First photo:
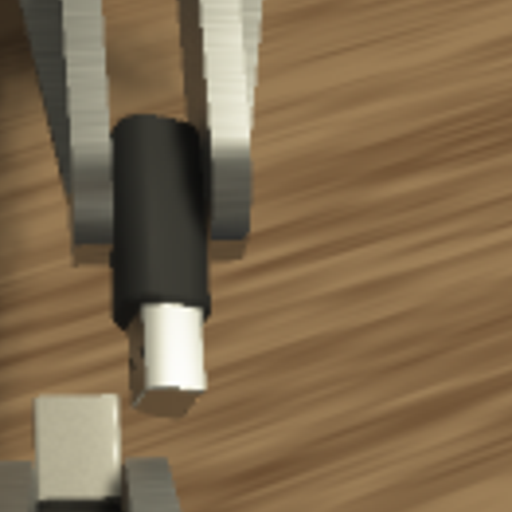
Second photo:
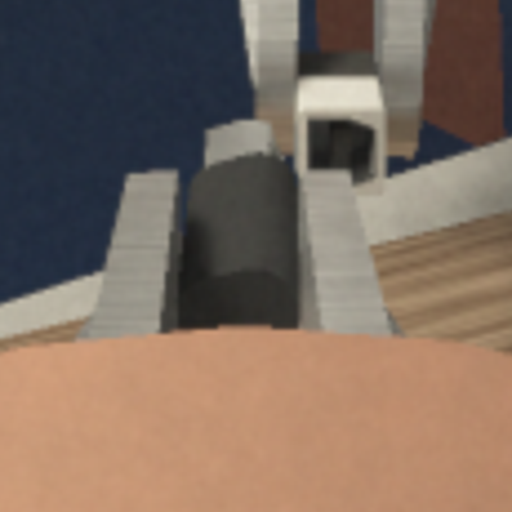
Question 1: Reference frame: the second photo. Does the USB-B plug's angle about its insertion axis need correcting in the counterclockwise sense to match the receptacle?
No.
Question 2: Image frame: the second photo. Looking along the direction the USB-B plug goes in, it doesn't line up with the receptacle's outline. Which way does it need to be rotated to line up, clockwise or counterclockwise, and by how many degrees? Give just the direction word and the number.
clockwise 18
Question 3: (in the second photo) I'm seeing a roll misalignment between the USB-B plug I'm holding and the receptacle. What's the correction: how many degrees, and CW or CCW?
18° CW
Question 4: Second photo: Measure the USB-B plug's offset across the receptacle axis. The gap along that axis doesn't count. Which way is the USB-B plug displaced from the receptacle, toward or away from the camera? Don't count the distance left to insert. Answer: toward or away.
toward
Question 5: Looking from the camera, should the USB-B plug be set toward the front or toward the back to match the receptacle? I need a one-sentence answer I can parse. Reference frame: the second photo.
It should be set toward the back.
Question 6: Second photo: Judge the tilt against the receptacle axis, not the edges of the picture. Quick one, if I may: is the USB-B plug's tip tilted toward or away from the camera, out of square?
Toward
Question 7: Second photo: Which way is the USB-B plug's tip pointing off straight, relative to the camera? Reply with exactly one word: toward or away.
toward
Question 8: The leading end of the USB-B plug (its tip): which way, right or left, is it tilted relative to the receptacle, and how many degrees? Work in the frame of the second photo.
Right, 2°
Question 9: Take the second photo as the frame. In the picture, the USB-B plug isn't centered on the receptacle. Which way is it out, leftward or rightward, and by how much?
Leftward, 11 mm
